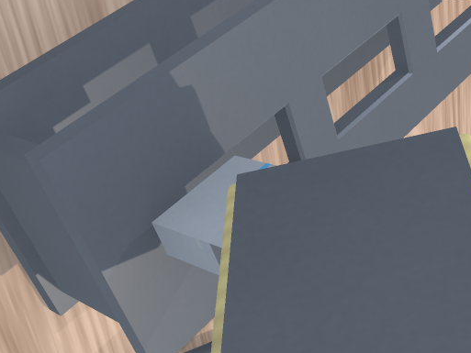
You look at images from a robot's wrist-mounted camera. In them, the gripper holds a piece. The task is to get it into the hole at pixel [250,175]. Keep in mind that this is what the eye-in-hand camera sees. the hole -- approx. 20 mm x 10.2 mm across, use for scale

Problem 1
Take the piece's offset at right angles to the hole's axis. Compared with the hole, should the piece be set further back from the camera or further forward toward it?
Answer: Further back

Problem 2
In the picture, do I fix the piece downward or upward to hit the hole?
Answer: Fix it upward in the picture.
